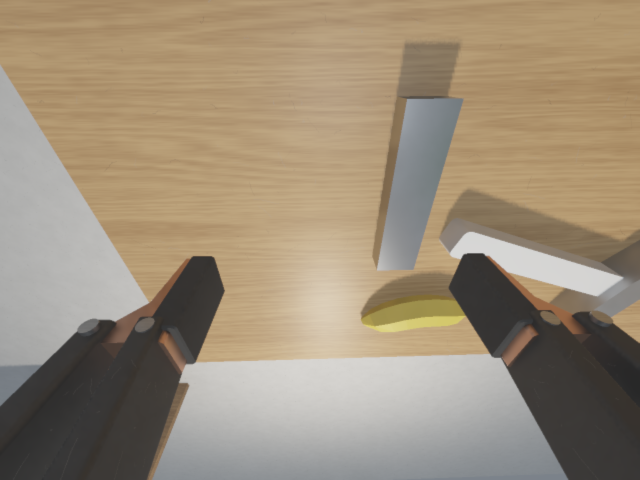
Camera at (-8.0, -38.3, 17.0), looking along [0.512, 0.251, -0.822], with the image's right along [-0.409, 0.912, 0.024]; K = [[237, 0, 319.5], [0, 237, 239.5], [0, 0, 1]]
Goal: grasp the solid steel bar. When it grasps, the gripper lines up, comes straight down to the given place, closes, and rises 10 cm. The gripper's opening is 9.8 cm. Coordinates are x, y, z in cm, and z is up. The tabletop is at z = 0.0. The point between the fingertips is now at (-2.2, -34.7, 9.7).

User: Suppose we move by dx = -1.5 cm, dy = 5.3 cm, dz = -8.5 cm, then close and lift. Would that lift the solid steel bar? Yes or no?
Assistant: Yes
